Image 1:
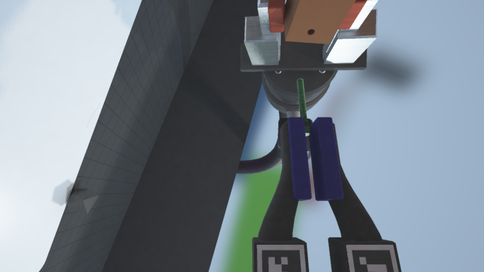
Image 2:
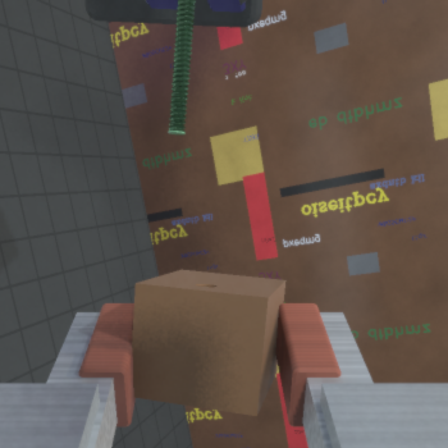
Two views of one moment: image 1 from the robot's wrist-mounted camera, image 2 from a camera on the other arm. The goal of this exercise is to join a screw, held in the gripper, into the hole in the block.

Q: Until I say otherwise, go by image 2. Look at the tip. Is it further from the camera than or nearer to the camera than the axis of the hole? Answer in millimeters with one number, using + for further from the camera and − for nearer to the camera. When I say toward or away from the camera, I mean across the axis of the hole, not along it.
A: -1.2
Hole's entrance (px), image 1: (310, 32)
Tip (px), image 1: (299, 80)
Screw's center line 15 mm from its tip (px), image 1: (302, 109)
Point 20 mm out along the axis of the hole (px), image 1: (314, 66)
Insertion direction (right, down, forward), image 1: [0.01, -0.94, 0.33]
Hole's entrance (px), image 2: (206, 285)
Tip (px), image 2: (176, 133)
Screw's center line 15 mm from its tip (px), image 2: (183, 39)
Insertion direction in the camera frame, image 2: [-0.08, 0.98, 0.17]
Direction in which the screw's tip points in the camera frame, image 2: [-0.09, 0.98, 0.17]
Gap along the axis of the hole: 25.5 mm
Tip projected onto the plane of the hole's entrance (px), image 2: (166, 283)
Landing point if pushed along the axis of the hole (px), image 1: (296, 35)
